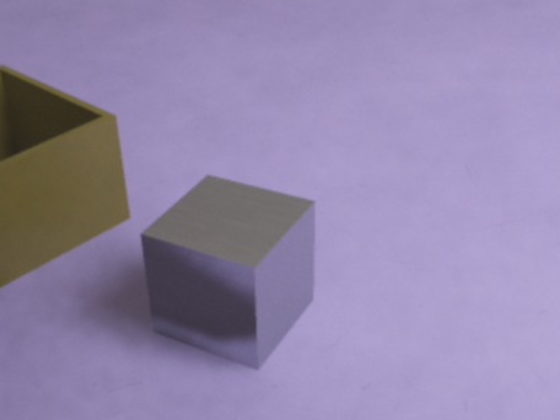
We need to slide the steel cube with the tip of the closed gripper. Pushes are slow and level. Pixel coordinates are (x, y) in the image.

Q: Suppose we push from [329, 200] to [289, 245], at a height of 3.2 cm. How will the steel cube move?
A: It slides, and turns clockwise by about 30° (seen from above).
